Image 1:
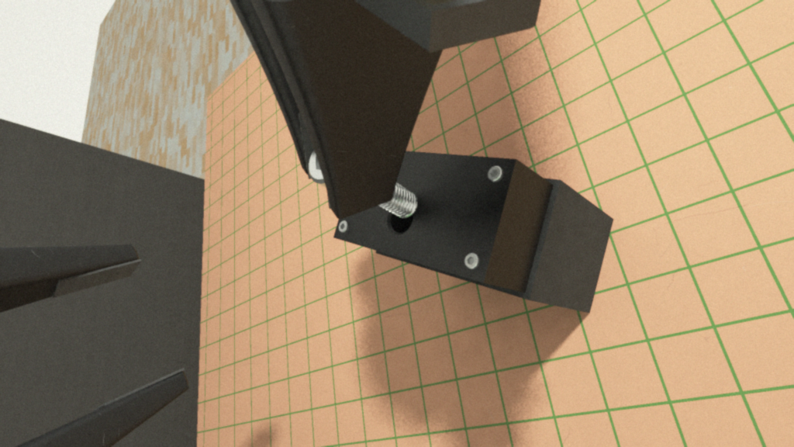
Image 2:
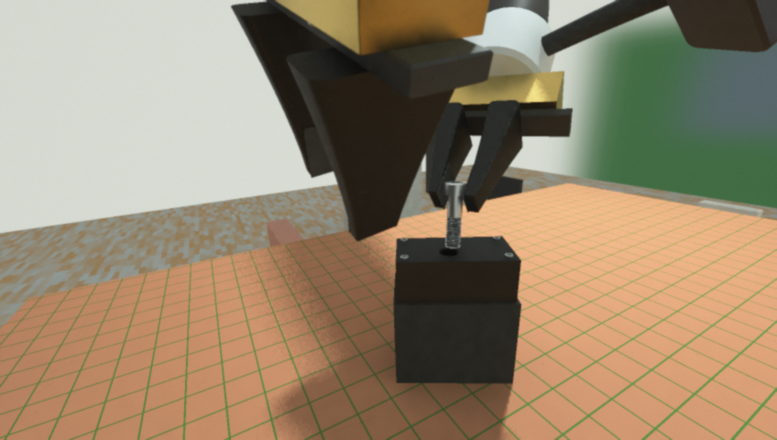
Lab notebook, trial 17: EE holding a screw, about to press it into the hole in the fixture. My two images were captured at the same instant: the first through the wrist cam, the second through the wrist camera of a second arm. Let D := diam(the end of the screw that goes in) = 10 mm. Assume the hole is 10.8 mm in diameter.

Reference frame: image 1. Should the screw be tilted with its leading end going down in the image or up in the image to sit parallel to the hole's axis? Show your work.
Leading end at (406, 205)
10 mm back along its center line: (390, 195)
If it were straight, that would be at (388, 198)
The difference has a component of 3.0 px up in the image
At about 2.92 px/mm, that's 3.0 / 2.92 = 1.0 mm
Its rear end leans asin(1.0 / 10) = 6° that way, so its leading end points down in the image
So: up
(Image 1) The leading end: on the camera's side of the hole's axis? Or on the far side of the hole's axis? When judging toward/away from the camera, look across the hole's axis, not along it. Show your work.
Image 1: leading end at (406, 205), hole at (400, 217)
Image 2: leading end at (452, 246), hole at (448, 251)
Let g be the gap along the axis, d the offset away from image 1's camera, and s the offset downward in image 1
s ≈ -5.1 mm
In image 1 it looks -0.9 mm out along the axis: 0.68 g + 0.73 d + 0.02 s = -0.9
In image 2 it looks 2.4 mm across the axis (right is positive): -1.0 d + 0.02 s = 2.4
Solving: g = 1.5 mm, d = -2.5 mm
So: camera's side
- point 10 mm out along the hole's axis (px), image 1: (381, 211)
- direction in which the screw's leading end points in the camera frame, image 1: [0.59, 0.30, 0.75]
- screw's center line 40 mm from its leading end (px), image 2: (456, 184)
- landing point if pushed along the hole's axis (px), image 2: (452, 248)
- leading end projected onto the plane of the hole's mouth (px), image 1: (409, 206)
